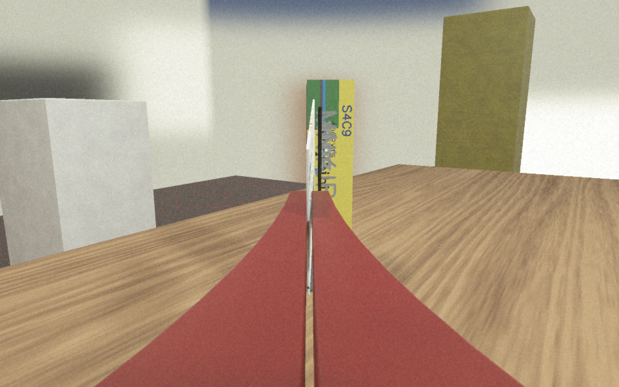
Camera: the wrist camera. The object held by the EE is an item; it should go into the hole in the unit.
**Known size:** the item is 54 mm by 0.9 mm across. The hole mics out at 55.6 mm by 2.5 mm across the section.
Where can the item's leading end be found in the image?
(313, 151)

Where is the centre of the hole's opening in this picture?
(319, 150)

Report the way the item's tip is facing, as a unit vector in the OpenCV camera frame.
[0.03, -0.39, 0.92]

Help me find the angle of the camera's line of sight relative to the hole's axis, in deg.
5

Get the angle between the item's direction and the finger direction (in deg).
4

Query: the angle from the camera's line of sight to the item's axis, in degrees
17

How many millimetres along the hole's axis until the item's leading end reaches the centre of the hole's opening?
Unclear when looking along the axis: probably 34 to 62 mm. A side view would settle it.

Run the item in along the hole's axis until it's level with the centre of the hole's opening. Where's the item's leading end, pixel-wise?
(312, 144)

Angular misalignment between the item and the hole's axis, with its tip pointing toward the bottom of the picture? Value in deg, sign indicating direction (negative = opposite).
-12

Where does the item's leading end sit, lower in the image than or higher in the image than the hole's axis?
higher

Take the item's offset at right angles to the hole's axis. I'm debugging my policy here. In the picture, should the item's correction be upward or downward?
Downward

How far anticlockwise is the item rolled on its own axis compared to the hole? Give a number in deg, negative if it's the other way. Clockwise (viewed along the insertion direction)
0

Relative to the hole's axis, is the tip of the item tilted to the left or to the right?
right
